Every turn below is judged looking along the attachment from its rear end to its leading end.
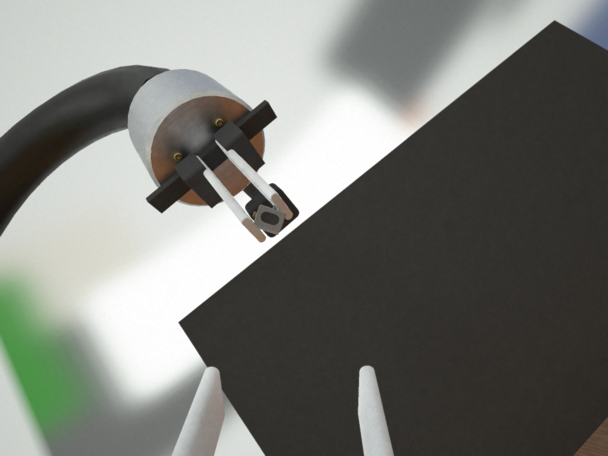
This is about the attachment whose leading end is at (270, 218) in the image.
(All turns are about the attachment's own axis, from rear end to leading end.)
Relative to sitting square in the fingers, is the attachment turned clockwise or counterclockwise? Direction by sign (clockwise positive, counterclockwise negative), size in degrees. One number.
30
